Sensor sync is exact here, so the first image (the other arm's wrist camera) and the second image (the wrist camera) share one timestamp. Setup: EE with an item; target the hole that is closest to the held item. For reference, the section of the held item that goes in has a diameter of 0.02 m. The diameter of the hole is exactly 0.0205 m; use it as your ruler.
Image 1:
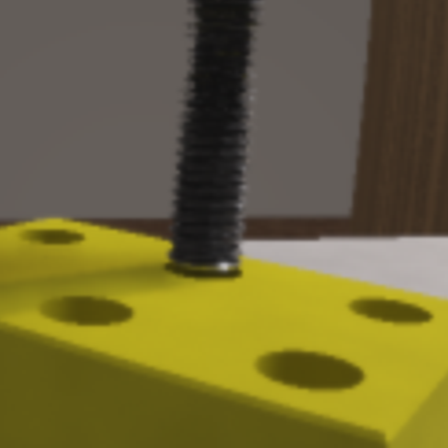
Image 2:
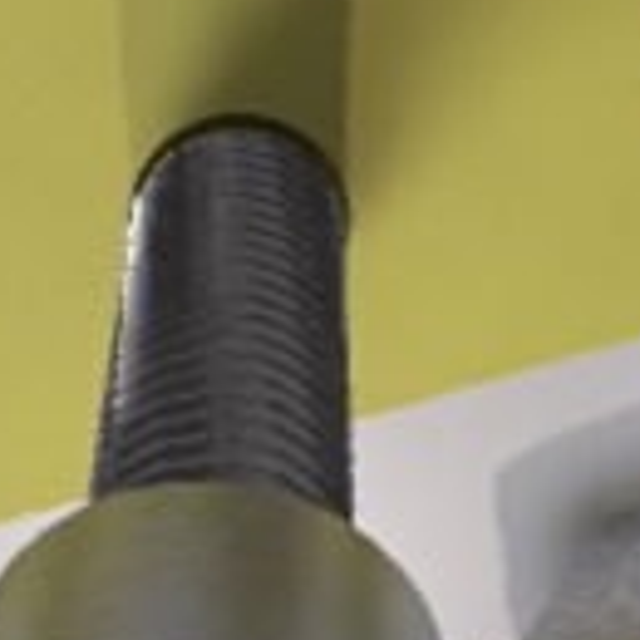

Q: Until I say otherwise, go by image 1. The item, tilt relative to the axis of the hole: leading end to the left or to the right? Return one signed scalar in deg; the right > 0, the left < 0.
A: 0
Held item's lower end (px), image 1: (204, 262)
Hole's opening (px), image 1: (203, 269)
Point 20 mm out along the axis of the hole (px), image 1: (210, 192)
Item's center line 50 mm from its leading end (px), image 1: (220, 66)
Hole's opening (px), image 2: (239, 222)
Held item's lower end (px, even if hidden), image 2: (239, 230)
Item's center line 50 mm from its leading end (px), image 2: (219, 514)
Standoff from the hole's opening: 2 mm
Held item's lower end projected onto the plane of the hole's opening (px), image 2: (239, 222)
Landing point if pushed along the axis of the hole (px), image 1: (203, 269)

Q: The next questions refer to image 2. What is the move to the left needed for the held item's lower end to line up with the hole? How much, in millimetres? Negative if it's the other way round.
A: 0
